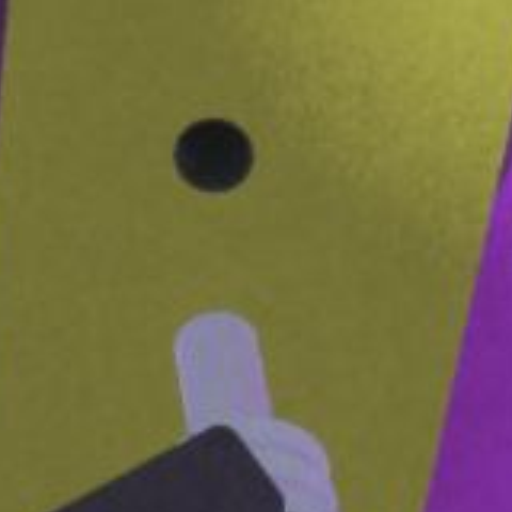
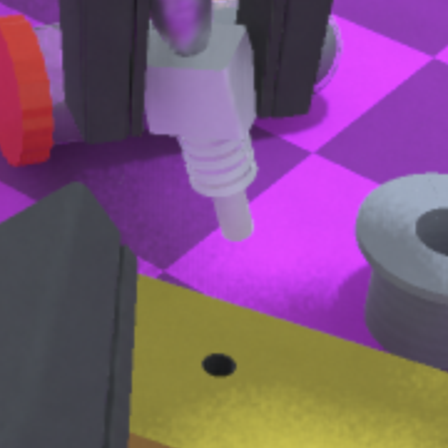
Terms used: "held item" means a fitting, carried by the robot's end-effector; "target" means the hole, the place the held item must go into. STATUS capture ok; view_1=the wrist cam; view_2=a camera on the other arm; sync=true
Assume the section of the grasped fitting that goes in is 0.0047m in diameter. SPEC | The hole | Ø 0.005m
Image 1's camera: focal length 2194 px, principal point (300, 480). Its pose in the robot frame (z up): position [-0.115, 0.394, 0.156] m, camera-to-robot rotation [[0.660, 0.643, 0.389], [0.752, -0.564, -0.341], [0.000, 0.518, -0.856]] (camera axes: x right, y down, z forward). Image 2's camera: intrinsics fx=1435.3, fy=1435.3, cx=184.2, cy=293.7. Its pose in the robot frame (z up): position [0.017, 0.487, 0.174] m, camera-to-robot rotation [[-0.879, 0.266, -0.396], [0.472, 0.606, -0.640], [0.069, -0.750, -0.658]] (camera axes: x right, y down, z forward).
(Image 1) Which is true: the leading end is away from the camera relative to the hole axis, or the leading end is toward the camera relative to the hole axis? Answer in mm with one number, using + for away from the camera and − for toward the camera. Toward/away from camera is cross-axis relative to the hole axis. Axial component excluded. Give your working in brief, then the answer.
Image 1: leading end at (214, 341), hole at (213, 155)
Image 2: leading end at (237, 230), hole at (219, 365)
Let g be the gap along the axis, d the offset away from image 1's camera, and s the offset to the right in image 1
s ≈ 1.0 mm
In image 1 it looks 10.4 mm out along the axis: 0.39 g + 0.92 d - 0.01 s = 10.4
In image 2 it looks 19.7 mm out along the axis: 0.72 g + 0.15 d - 0.68 s = 19.7
Solving: g = 28.5 mm, d = -0.8 mm
Final answer: -0.8
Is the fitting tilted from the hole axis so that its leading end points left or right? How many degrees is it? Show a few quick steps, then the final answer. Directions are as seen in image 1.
Leading end at (214, 341)
10 mm back along its center line: (237, 464)
If it were straight, that would be at (208, 428)
The difference has a component of 32.5 px right
At about 18.72 px/mm, that's 32.5 / 18.72 = 1.7 mm
Its rear end leans asin(1.7 / 10) = 10° that way, so its leading end points left
Final answer: 10° left
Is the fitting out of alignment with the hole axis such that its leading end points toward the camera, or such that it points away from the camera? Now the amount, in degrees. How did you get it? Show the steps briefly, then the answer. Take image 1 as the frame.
Leading end at (214, 341)
10 mm back along its center line: (237, 464)
If it were straight, that would be at (208, 428)
The difference has a component of 37.3 px away from the camera
At about 16.15 px/mm, that's 37.3 / 16.15 = 2.3 mm
Its rear end leans asin(2.3 / 10) = 13° that way, so its leading end points toward the camera
Final answer: 13° toward
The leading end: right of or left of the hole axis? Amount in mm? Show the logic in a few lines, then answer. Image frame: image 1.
Leading end at (214, 341), hole at (213, 155)
Gap along the axis ≈ 28.4 mm
Pushed straight in, it lands at (228, 148)
Its miss has a component of 14.3 px right
Scale that way ≈ 14.7 px/mm
Offset = 14.3 / 14.7 = 1.0 mm
Final answer: 1.0 mm right
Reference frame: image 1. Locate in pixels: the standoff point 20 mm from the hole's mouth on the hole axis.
(202, 285)
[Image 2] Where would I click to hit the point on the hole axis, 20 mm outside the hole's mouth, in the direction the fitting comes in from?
(230, 269)
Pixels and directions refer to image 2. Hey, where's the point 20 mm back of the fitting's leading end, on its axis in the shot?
(211, 126)
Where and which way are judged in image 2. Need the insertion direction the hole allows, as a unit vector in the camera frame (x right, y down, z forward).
[-0.07, 0.75, 0.66]
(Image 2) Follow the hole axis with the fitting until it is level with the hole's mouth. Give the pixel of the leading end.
(221, 370)
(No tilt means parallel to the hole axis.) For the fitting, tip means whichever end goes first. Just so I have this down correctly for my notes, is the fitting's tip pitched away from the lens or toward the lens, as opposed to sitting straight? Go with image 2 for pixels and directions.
Away
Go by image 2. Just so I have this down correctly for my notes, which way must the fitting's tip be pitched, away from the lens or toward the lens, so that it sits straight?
Toward
